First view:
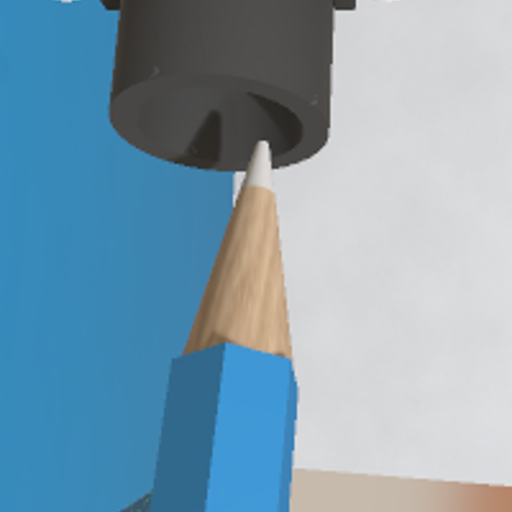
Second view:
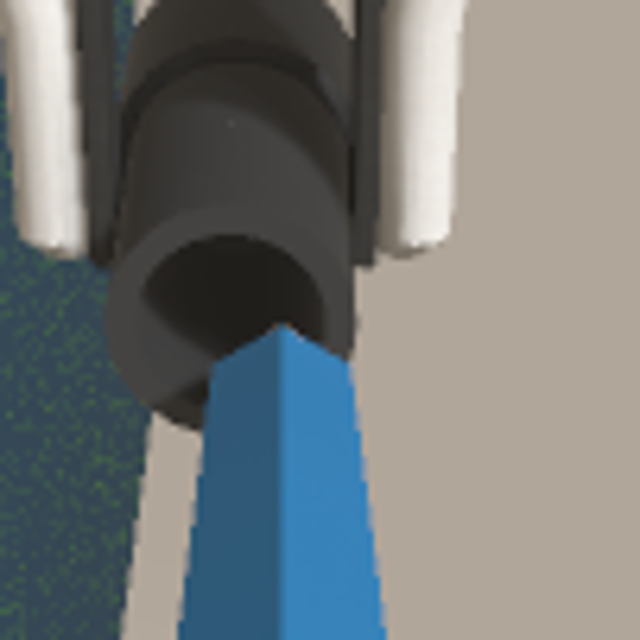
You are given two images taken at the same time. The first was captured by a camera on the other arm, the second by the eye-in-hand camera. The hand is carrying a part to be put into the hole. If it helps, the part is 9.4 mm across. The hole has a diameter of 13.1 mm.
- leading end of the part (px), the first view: x=262, y=144
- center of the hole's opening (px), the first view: x=220, y=126
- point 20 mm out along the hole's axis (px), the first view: x=202, y=370
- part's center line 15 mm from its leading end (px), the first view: x=244, y=306
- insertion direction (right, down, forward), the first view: [0.00, -0.94, 0.33]
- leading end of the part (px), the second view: x=281, y=332
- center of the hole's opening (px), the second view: x=230, y=325
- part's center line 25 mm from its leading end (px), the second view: x=281, y=422
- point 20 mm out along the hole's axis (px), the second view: x=224, y=465
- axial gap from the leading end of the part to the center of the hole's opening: 2 mm
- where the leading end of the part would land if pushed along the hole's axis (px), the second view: x=281, y=322
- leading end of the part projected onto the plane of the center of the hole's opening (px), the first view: x=263, y=125
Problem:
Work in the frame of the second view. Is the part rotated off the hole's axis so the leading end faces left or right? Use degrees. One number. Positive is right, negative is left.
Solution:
+0.3
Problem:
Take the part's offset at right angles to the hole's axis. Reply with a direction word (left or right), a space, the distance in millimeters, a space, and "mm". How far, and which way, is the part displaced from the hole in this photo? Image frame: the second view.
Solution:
right 3 mm
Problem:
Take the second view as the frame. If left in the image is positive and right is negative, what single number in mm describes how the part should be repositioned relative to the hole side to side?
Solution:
+3 mm
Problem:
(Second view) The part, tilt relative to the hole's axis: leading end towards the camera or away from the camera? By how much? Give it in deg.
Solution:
13.2° away
